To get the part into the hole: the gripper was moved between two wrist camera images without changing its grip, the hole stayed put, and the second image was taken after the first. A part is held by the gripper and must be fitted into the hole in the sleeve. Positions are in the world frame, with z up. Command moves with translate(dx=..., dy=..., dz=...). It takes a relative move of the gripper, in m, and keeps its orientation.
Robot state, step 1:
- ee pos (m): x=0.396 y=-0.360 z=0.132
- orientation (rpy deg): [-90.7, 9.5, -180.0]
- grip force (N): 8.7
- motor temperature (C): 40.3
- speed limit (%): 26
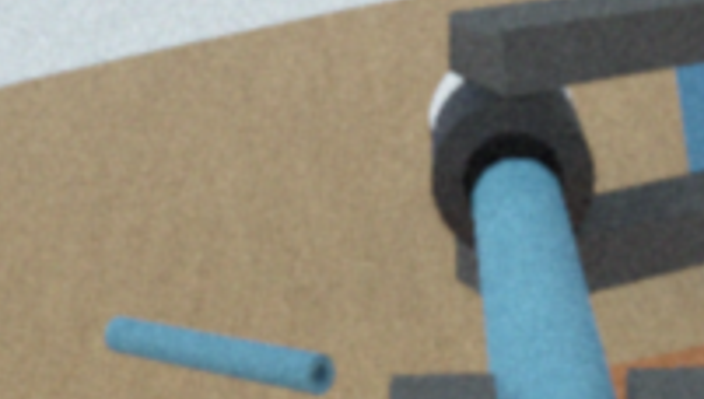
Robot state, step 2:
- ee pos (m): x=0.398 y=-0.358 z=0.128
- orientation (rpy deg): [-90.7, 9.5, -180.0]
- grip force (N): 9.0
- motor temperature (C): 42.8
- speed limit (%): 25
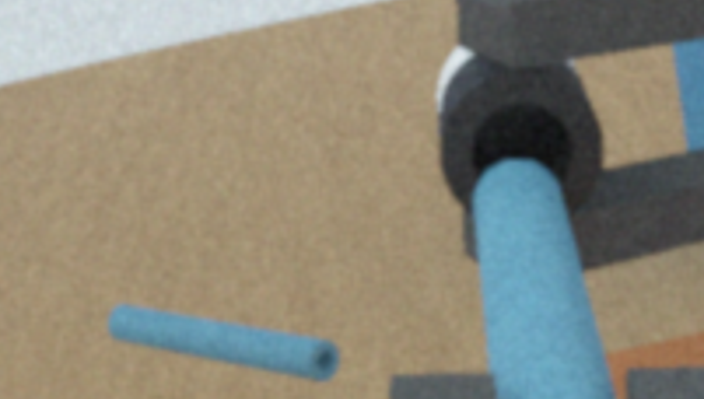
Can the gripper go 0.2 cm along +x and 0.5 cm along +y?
translate(dx=0.002, dy=0.005, dz=0.000)
